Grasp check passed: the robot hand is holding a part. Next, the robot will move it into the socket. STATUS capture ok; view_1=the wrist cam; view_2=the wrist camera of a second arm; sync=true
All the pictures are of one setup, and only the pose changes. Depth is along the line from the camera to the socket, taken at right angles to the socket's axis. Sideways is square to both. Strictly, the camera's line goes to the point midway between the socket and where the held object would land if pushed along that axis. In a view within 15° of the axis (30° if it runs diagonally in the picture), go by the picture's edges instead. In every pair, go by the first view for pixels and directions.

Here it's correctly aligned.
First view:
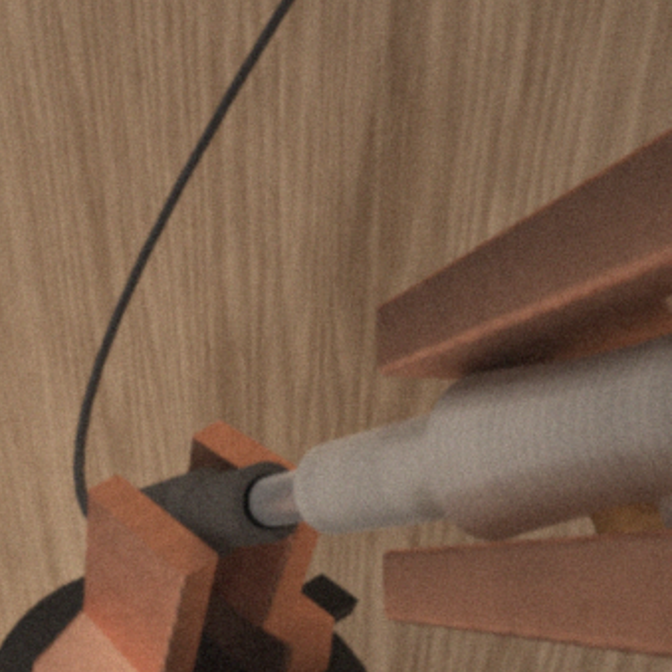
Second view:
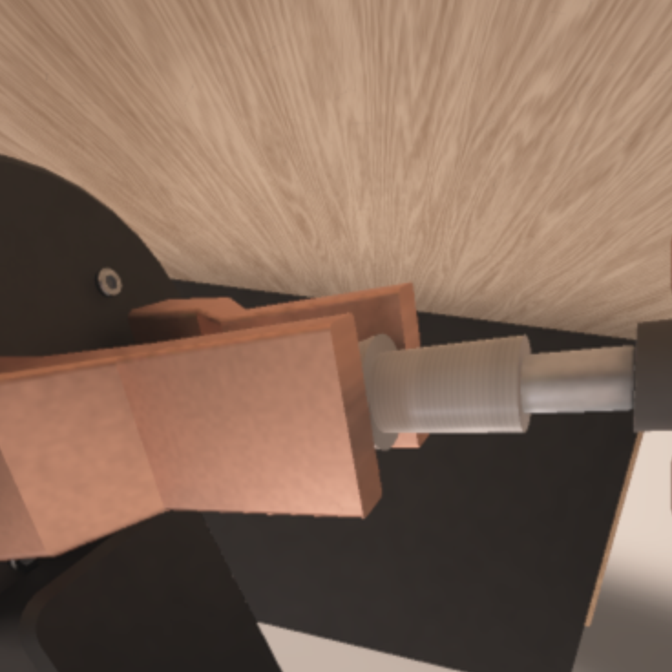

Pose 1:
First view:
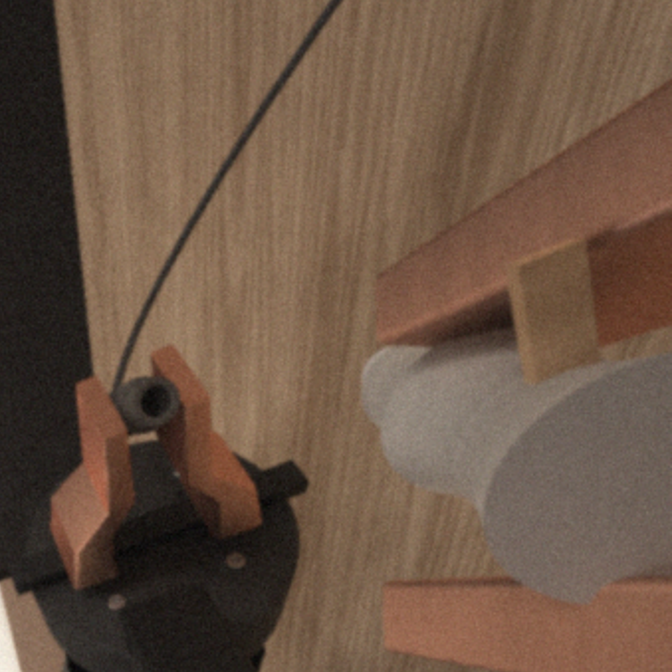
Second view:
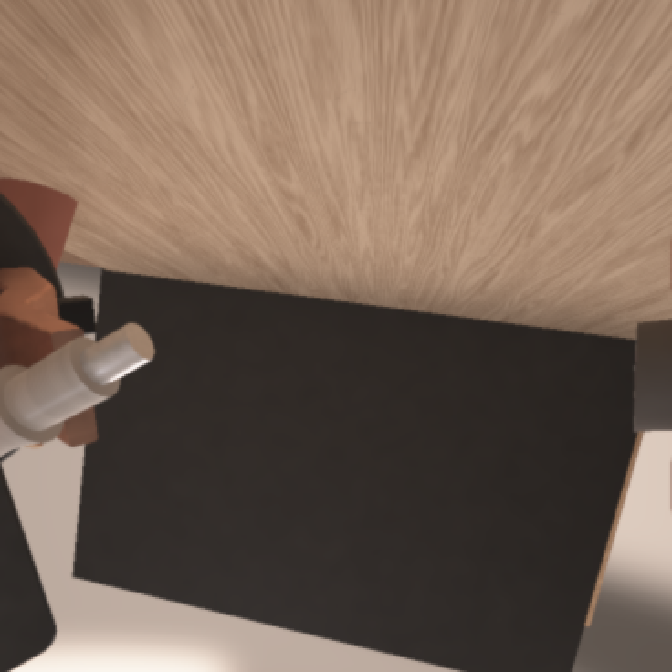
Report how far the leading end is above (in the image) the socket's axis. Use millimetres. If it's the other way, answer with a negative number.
-4.1

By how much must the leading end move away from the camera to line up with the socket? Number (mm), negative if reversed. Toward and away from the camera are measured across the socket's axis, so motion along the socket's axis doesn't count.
-8.9
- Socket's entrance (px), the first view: (156, 401)
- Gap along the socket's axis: 56.5 mm

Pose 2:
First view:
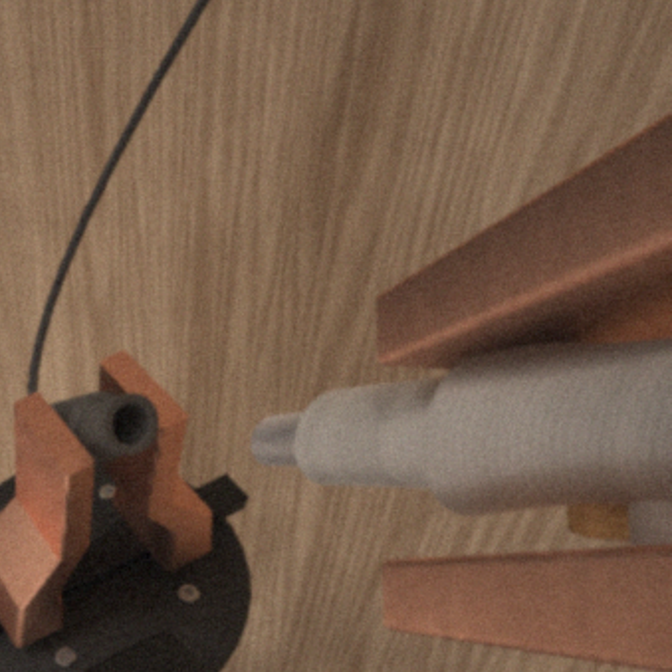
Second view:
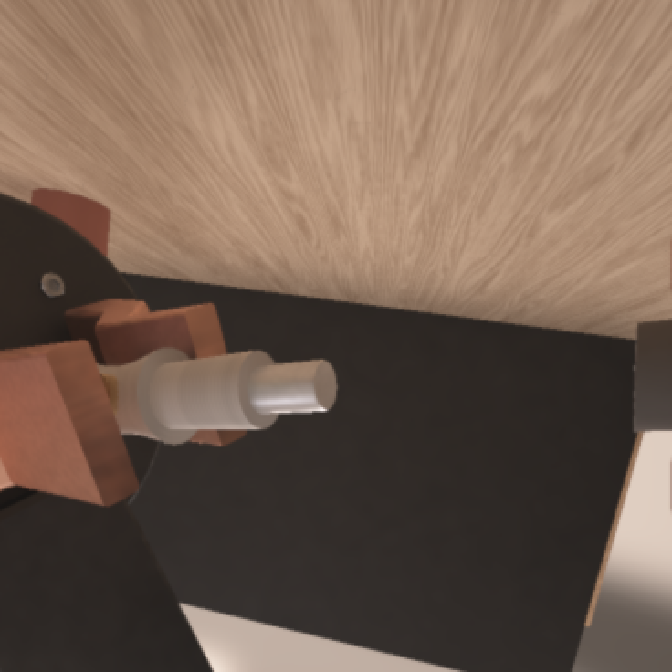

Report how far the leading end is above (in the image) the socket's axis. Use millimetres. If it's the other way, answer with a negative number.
-3.6

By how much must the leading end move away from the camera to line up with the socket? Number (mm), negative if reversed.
-2.0
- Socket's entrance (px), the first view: (131, 424)
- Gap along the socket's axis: 28.4 mm

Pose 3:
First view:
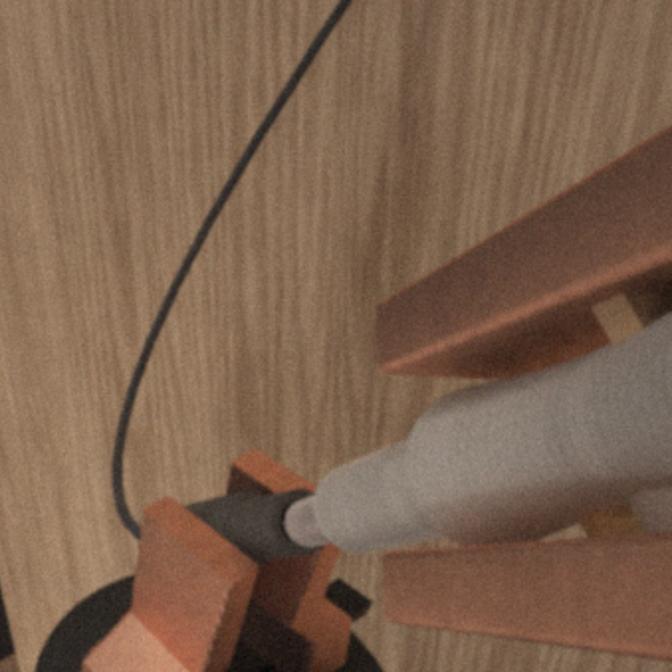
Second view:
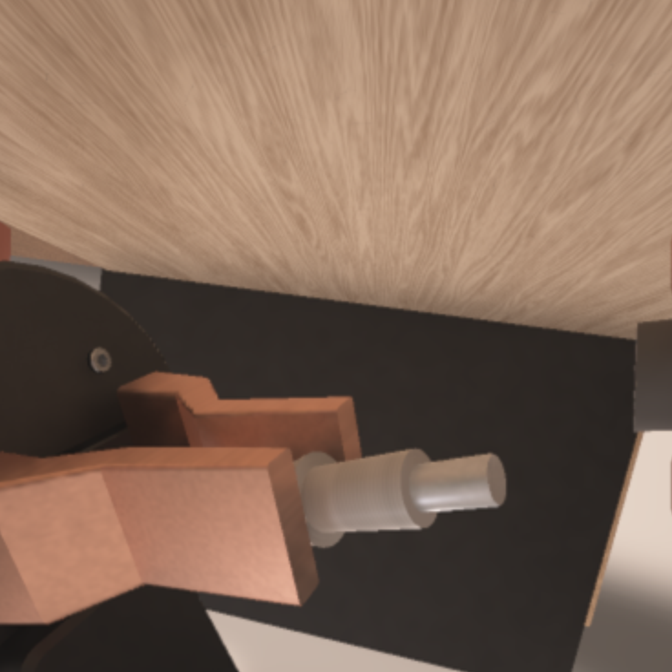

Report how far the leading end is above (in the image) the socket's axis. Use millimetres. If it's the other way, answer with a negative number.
-0.2

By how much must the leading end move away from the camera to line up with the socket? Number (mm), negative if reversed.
9.8
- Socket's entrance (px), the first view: (301, 522)
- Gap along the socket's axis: 11.7 mm

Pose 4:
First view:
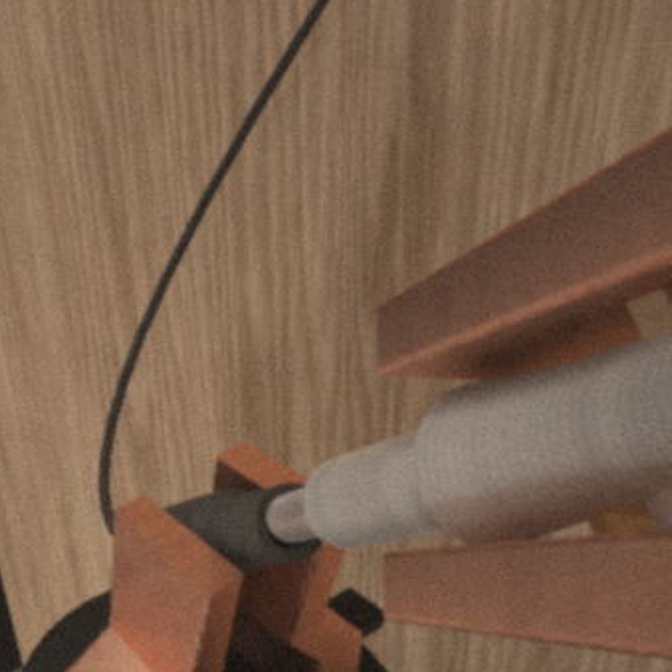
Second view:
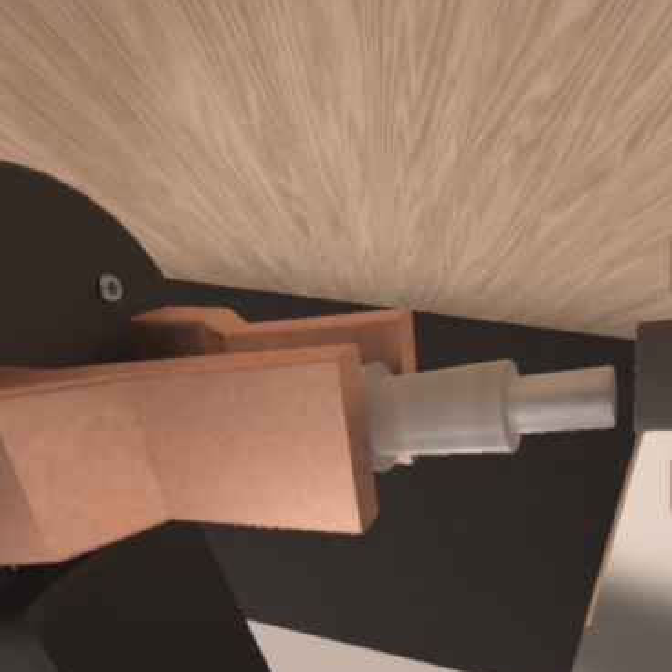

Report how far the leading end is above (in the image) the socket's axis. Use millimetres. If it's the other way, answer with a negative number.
0.5

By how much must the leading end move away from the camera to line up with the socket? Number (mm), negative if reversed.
1.7
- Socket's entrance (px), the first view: (292, 522)
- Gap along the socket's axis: 1.5 mm

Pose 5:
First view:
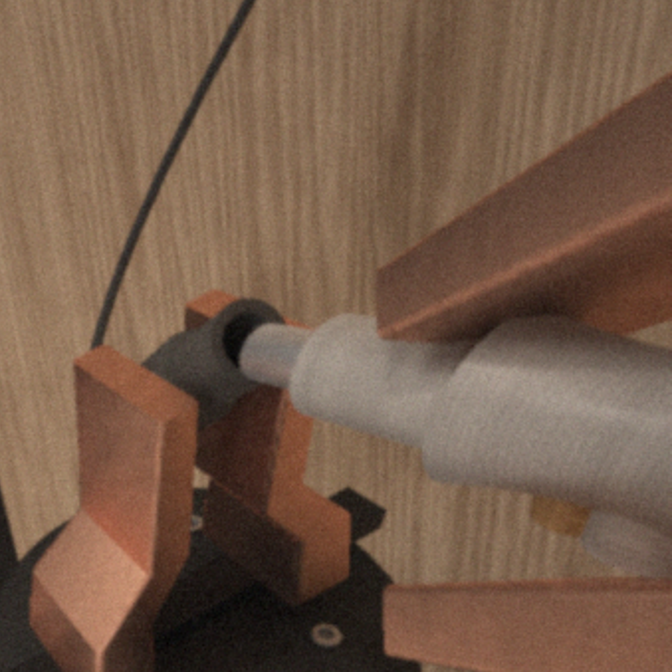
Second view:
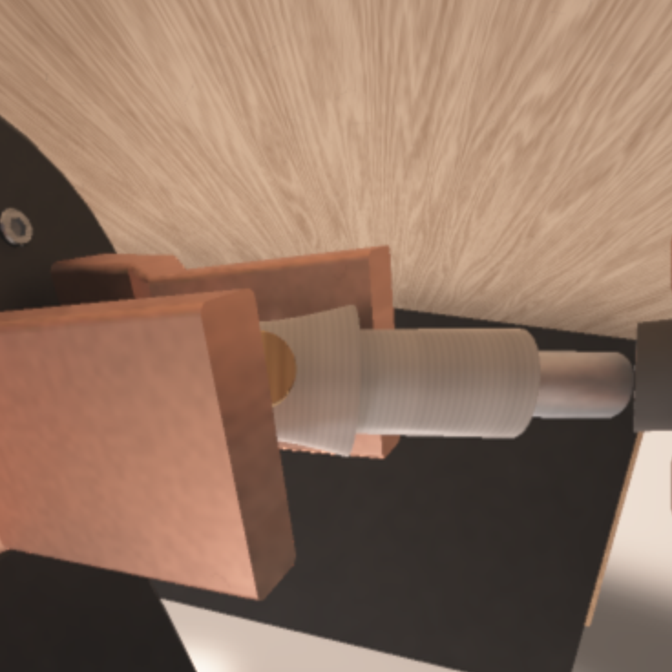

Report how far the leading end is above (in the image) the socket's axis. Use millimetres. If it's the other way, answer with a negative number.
-1.5
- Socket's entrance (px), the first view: (250, 341)
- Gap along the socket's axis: 1.6 mm
